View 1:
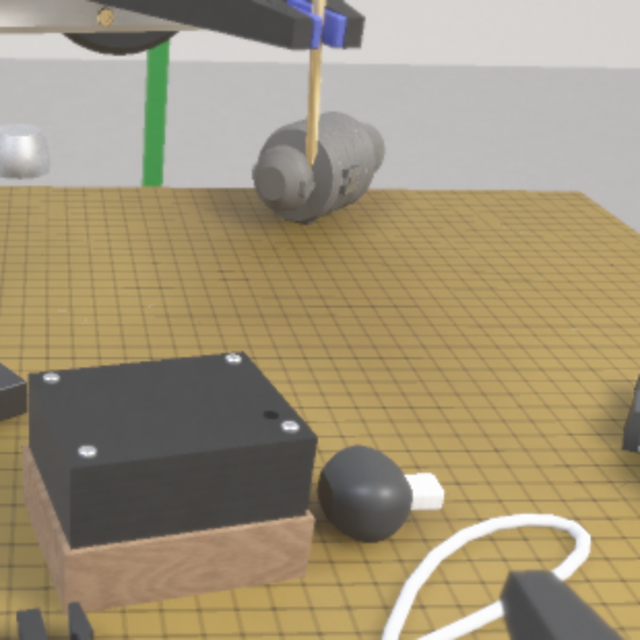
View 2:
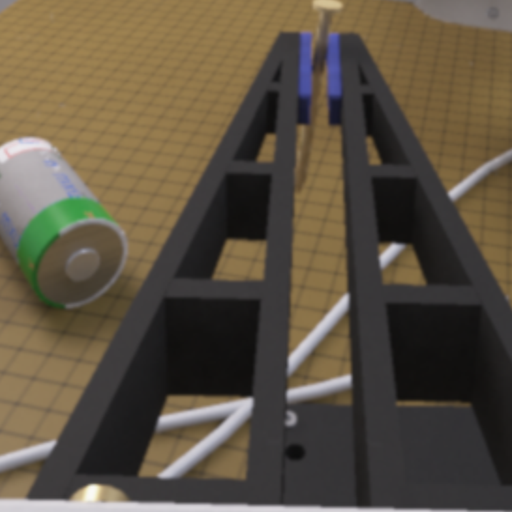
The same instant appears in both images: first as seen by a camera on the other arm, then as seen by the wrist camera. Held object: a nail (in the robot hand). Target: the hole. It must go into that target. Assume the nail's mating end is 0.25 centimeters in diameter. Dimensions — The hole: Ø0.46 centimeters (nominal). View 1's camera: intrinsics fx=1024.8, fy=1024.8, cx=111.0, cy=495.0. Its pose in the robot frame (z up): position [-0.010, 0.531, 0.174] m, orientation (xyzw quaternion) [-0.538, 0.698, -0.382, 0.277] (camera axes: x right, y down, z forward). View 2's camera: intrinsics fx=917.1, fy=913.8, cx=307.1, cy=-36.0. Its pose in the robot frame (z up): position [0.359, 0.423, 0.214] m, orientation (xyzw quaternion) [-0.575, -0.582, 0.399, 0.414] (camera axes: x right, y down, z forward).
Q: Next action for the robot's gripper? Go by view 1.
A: Tilt the nail's top 4° right and 6° away from the camera, pivoting on its leading end. Move the nail 1.9 mm left and 2.4 mm away from the camera. Then push it straight in.
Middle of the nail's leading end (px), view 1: (310, 168)
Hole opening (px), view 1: (270, 414)
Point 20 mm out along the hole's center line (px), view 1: (279, 345)
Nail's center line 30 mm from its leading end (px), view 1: (317, 27)
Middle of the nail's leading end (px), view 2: (298, 194)
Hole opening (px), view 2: (295, 452)
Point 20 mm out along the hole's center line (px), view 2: (297, 381)
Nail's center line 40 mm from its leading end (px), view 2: (327, 7)
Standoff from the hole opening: 64.7 mm
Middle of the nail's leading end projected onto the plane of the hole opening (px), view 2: (292, 440)
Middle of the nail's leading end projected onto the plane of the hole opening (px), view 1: (277, 420)
